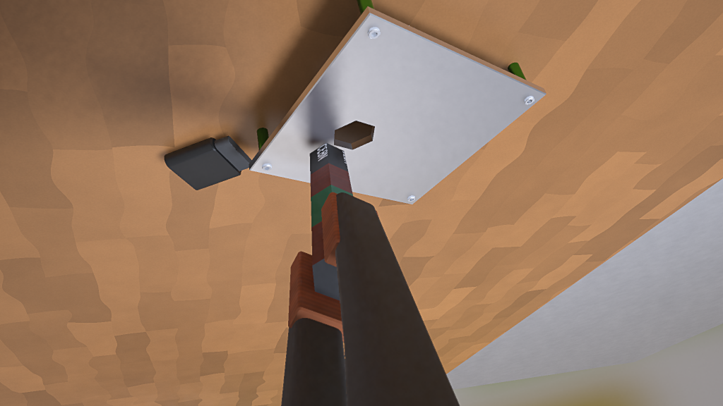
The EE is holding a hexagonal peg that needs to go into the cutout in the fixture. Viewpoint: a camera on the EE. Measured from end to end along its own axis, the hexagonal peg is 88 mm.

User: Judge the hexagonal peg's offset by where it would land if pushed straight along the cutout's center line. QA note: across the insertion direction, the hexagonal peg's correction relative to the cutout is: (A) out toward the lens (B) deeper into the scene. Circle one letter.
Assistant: A
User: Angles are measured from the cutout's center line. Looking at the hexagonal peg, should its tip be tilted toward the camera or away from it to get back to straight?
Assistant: toward
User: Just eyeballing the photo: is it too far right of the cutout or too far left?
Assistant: It's too far left.
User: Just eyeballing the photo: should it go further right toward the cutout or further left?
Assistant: It should go further right.
